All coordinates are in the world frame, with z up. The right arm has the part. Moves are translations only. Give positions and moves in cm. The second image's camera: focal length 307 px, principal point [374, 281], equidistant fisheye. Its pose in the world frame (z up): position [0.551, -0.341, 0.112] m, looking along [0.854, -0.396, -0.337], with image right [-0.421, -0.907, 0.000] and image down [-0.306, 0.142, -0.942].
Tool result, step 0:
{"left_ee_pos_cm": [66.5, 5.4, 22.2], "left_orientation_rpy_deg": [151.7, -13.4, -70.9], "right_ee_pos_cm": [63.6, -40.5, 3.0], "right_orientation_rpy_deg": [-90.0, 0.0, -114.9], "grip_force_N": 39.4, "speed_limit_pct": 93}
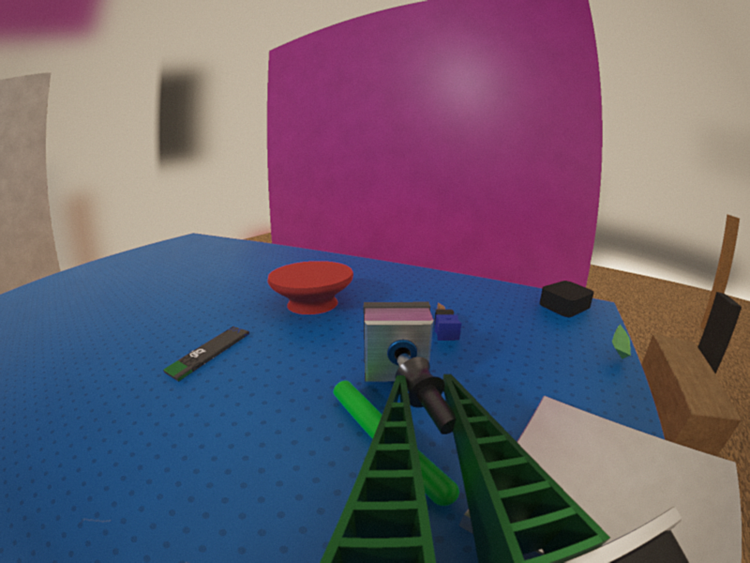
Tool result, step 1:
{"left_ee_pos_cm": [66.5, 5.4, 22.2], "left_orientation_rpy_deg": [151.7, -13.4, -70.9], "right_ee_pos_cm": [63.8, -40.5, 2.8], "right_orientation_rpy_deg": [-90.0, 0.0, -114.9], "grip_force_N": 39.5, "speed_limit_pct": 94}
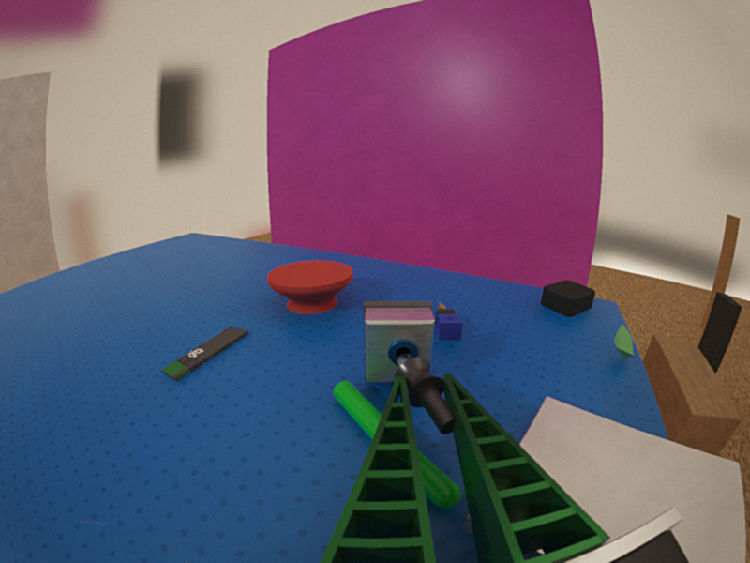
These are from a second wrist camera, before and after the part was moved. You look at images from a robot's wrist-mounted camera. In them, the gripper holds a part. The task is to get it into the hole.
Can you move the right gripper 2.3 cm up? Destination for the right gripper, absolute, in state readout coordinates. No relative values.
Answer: [63.8, -40.5, 5.1]
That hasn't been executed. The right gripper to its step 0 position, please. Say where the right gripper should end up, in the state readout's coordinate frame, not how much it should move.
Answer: [63.6, -40.5, 3.0]
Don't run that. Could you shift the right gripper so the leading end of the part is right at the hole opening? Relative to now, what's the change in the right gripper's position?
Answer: [0.2, -0.1, 0.1]
